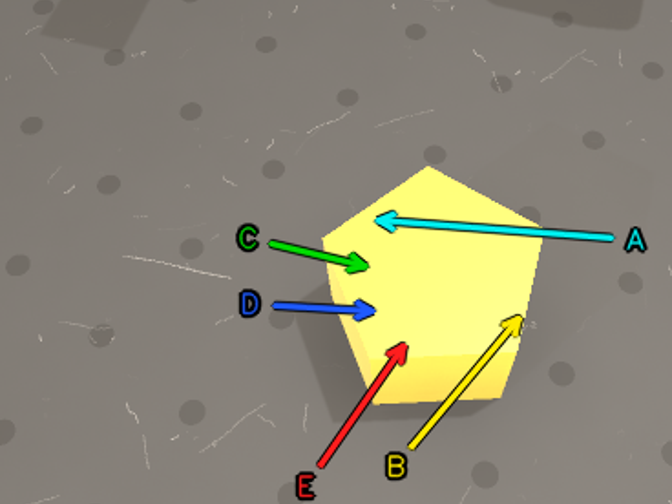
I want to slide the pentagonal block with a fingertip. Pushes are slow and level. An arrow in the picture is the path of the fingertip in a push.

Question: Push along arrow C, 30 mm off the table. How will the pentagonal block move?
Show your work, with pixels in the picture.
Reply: The push goes from (271, 243) to (364, 266).
In the picture, it goes mostly right.
The center of mass is at (433, 295). Projected to the push's height, it's at (434, 281).
The push's line passes through the center of mass.
Pushing right, through the center of mass, slides it with almost no turn.
Answer: It slides along with almost no turn.
